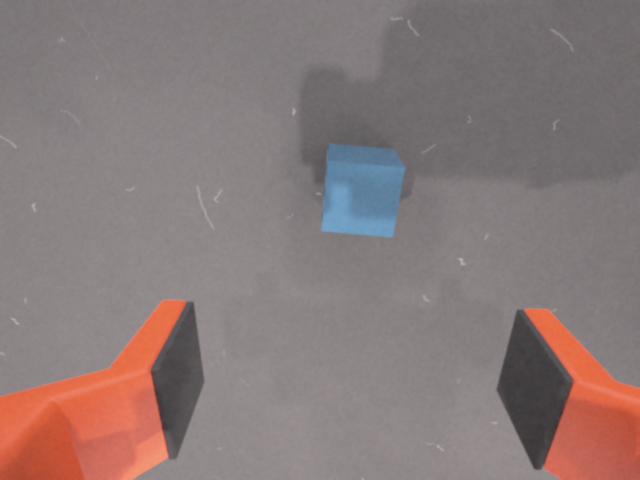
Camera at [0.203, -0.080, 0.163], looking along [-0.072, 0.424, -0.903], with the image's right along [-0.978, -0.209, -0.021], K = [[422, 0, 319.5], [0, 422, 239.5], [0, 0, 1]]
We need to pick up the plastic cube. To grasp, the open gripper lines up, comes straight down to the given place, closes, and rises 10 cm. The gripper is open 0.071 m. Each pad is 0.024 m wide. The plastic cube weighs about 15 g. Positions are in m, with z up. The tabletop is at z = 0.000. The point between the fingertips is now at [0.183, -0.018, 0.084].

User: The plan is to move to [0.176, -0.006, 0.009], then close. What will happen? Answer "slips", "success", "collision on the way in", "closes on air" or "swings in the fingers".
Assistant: closes on air

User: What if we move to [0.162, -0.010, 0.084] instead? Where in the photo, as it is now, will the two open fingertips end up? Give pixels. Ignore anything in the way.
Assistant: [284, 383] and [576, 391]
